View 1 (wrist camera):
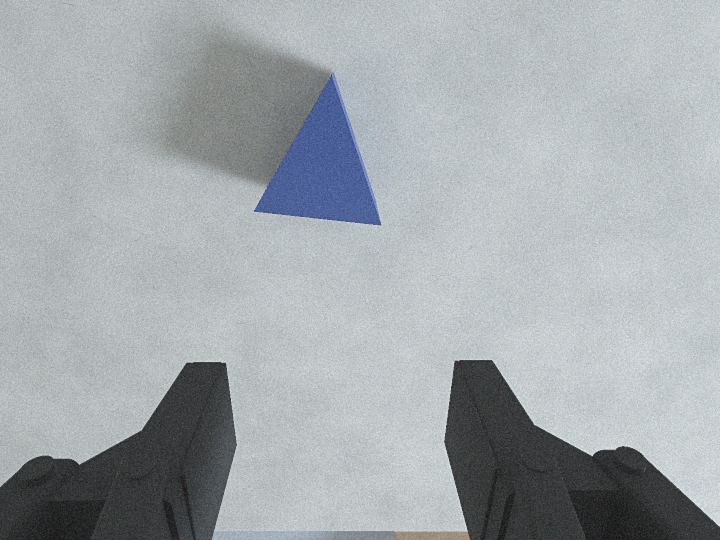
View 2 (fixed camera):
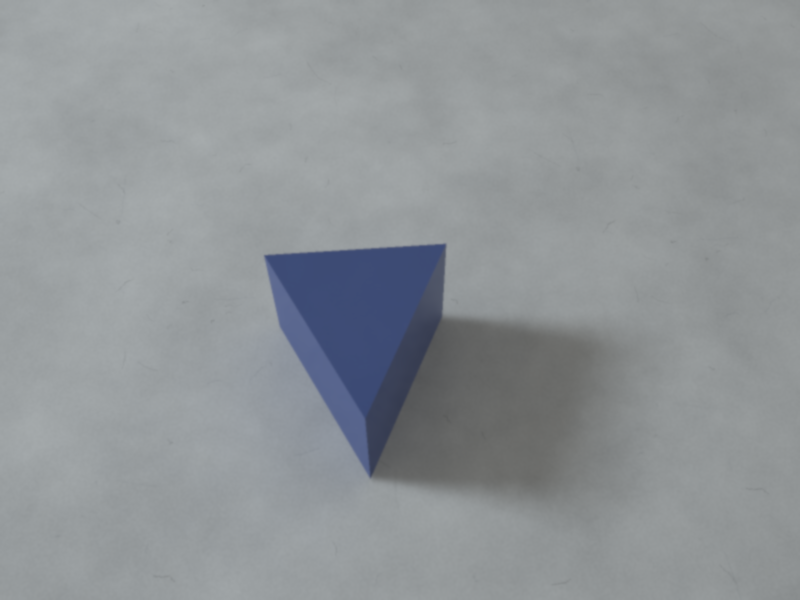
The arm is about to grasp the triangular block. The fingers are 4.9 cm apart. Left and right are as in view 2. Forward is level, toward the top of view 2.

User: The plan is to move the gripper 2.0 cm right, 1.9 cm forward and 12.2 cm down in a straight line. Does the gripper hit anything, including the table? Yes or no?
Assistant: No
